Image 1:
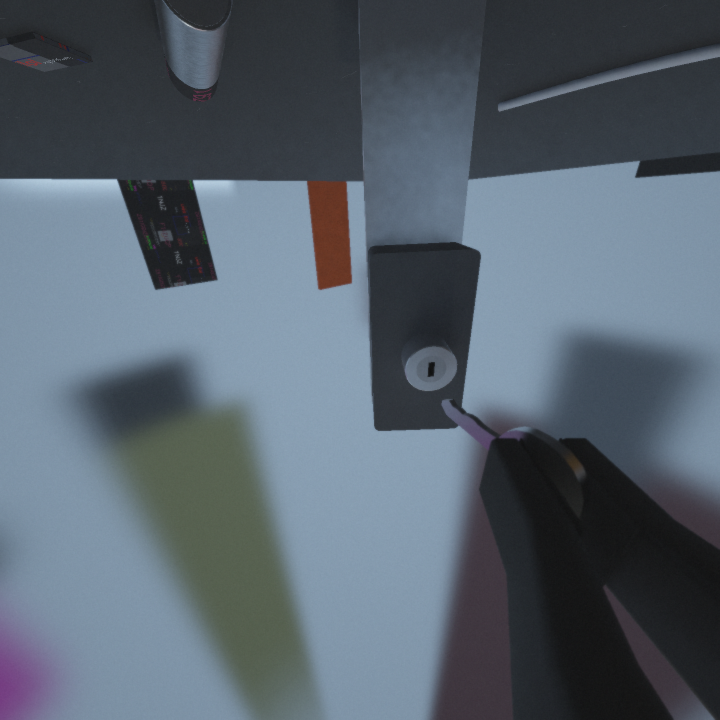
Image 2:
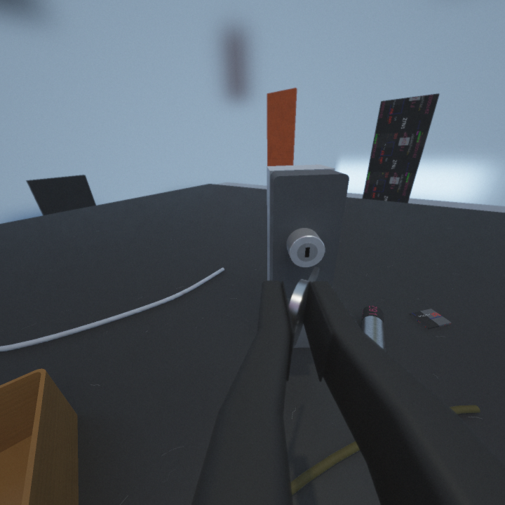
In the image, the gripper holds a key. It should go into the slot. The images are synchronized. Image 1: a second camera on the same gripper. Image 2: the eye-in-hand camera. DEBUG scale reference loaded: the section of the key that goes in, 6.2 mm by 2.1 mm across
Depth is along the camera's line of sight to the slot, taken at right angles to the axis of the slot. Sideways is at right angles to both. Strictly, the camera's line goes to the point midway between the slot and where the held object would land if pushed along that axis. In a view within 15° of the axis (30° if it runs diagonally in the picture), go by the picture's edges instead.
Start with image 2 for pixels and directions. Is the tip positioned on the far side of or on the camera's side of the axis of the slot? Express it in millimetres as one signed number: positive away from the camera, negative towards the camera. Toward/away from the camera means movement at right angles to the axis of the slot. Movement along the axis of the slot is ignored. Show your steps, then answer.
Image 2: tip at (317,269), slot at (307,252)
Image 1: tip at (444,401), slot at (431,369)
Let g be the gap along the axis, d the offset away from image 2's camera, and s the offset to the right in image 2
s ≈ 0.5 mm
In image 2 it looks 10.0 mm out along the axis: 0.49 g + 0.87 d = 10.0
In image 1 it looks 12.0 mm out along the axis: 0.52 g - 0.85 d + 0.06 s = 12.0
Solving: g = 21.8 mm, d = -0.8 mm
Answer: -0.8
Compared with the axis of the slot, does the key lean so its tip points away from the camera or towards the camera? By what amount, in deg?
15° away
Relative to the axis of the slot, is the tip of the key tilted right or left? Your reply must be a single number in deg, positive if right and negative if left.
22
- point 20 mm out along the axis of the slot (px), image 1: (443,396)
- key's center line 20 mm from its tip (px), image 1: (488,437)
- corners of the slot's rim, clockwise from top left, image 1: (428,362), (435,362), (433,376), (427,376)
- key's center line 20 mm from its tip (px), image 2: (307,290)
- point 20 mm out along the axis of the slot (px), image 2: (315,269)
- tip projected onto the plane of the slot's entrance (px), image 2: (307,250)
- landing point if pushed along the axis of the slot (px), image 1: (431,371)
